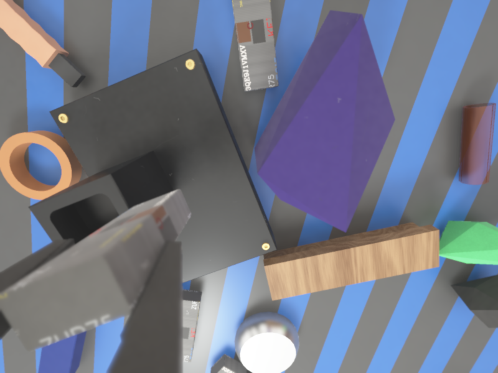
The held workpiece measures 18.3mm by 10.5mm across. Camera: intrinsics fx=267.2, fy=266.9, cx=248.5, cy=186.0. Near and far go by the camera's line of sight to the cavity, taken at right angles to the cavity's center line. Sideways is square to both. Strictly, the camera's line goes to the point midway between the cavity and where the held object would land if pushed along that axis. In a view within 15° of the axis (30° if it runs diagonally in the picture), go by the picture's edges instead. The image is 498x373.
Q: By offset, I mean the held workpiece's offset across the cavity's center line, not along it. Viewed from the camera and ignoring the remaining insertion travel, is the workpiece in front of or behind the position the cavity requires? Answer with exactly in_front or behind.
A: in_front

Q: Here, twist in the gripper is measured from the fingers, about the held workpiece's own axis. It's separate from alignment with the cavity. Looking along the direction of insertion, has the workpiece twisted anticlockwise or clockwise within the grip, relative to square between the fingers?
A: anticlockwise

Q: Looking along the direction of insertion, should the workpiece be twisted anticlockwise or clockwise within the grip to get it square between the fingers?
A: clockwise

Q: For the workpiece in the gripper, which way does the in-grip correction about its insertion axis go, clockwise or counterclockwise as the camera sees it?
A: clockwise

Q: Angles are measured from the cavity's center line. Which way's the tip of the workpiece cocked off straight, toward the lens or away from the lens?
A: Away

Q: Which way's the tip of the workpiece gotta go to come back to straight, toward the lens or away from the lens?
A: Toward

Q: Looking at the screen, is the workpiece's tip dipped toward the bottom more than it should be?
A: Yes

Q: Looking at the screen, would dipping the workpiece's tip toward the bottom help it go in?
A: No
